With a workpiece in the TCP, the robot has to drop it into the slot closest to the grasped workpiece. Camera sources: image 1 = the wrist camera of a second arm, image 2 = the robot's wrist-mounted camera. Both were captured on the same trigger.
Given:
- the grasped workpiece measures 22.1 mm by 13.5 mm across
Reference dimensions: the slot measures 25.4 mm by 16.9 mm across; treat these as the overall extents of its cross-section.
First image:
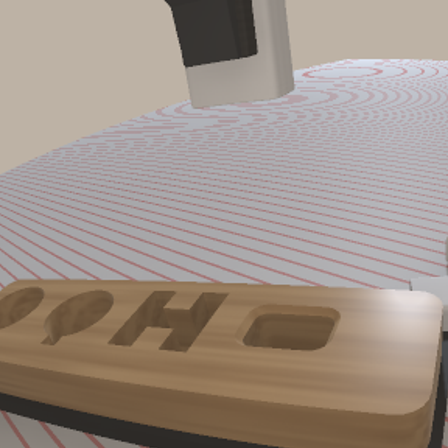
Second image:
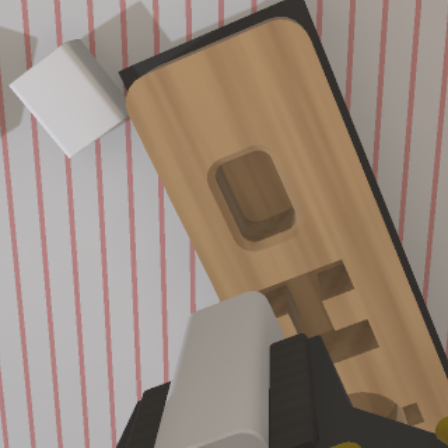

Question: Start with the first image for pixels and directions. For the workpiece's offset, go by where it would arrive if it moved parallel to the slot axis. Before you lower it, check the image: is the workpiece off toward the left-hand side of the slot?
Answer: Yes
